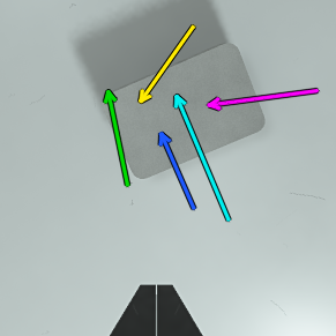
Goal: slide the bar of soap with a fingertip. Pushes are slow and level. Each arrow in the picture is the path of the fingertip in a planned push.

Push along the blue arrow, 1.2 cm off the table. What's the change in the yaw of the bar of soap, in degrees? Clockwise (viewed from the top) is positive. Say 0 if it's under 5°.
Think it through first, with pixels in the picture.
The push goes from [193, 208] to [161, 134].
In the picture, it goes mostly up.
The center of mass is at [182, 110].
The push's line passes left of the center of mass.
Pushing up, left of the center of mass, turns it clockwise.
Answer: 24
